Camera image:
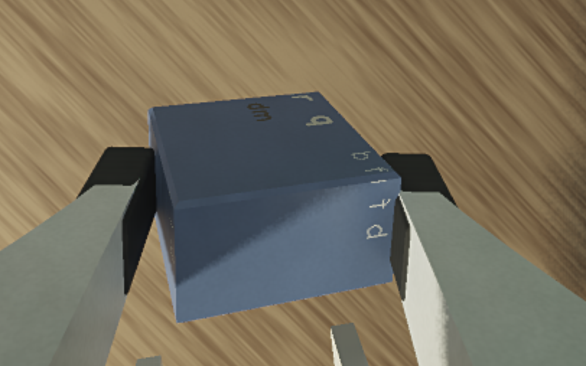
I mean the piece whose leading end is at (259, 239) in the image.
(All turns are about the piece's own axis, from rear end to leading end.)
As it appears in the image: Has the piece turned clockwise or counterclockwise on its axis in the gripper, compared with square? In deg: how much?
counterclockwise, 16.9°
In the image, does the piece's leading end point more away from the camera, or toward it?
away
